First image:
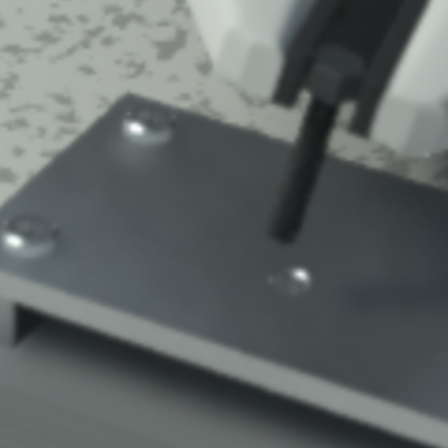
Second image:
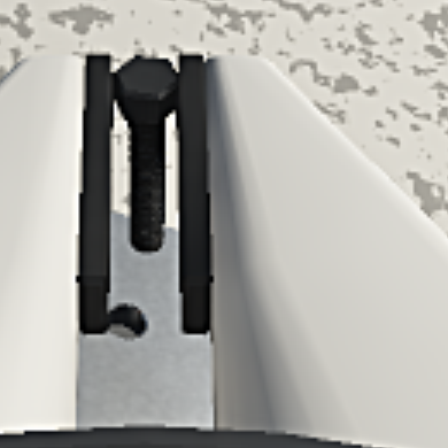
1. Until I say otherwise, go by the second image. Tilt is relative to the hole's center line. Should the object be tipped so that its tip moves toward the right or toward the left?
Its tip should move toward the left.
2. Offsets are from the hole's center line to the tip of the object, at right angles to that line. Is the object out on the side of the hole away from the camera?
Yes
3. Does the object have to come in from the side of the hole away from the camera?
Yes
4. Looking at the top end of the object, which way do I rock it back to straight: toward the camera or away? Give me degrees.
Away from the camera, 3°
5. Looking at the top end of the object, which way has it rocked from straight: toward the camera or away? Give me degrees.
Toward the camera, 3°
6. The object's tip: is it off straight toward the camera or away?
Away, by 3°.
